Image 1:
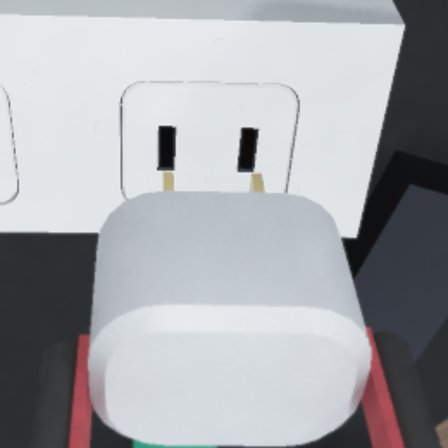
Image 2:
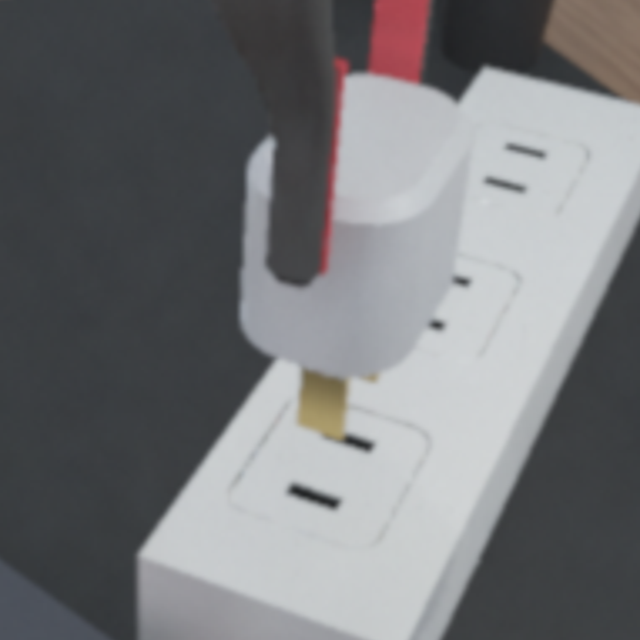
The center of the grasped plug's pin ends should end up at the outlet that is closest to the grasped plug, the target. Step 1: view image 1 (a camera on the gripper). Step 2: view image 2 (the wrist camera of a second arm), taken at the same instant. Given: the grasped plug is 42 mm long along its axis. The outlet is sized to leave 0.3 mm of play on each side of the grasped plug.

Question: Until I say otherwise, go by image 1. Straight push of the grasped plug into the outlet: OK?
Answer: Yes. It's lined up and straight, so slide it straight in.
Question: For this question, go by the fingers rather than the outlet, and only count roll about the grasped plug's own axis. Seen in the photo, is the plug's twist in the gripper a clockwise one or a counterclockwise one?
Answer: It's a clockwise twist.
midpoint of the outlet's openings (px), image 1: [207, 149]
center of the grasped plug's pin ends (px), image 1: [210, 189]
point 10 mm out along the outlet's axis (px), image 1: [210, 183]
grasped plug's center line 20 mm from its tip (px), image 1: [218, 273]
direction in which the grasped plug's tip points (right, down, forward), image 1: [-0.01, -0.71, 0.70]
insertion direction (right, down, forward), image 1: [-0.01, -0.71, 0.70]
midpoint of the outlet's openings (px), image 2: [331, 467]
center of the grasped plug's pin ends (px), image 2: [338, 403]
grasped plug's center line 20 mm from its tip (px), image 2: [350, 282]
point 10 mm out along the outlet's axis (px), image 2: [337, 412]
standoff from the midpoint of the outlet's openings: 11.7 mm
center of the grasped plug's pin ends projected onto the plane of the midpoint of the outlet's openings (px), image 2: [331, 467]
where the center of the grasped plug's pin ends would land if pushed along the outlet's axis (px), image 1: [207, 149]
